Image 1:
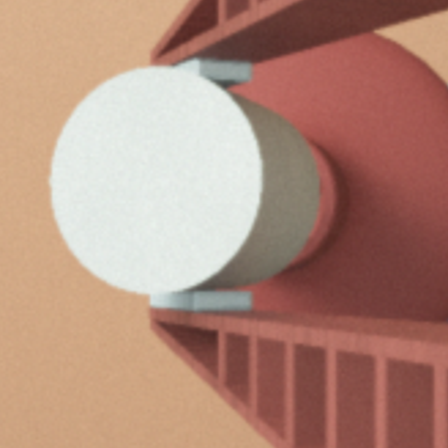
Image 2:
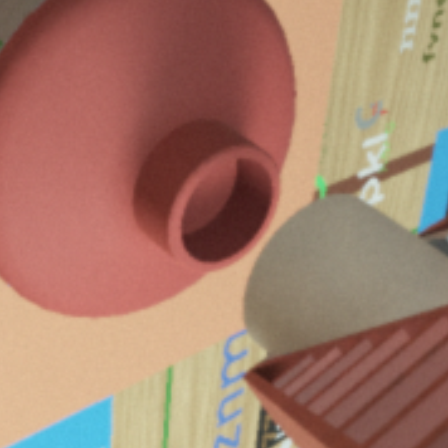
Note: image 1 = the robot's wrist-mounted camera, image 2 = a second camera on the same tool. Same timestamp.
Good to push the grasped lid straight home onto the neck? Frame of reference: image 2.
Yes. It's lined up and straight, so slide it straight on.
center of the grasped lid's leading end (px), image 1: [228, 194]
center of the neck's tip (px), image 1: [266, 199]
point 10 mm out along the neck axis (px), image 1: [249, 196]
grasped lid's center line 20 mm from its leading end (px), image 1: [183, 186]
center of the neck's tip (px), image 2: [227, 211]
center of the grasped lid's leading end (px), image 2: [311, 273]
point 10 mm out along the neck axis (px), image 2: [266, 240]
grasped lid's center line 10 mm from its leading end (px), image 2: [355, 306]
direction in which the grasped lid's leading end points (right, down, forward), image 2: [-0.67, -0.54, 0.51]
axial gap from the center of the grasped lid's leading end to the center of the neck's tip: 20 mm
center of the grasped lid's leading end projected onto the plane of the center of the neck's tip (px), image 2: [229, 212]
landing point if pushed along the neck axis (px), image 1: [265, 201]
